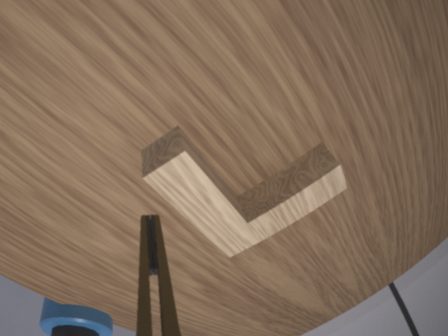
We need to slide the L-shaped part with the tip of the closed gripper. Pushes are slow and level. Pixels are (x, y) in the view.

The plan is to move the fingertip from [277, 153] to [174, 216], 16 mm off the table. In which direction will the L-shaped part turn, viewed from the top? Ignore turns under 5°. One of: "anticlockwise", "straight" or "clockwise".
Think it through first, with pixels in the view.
In the view, it goes mostly left.
The center of mass is at [245, 197]. Projected to the push's height, it's at [246, 201].
The push's line passes above the center of mass.
Pushing left, above the center of mass, turns it counterclockwise.
Answer: anticlockwise
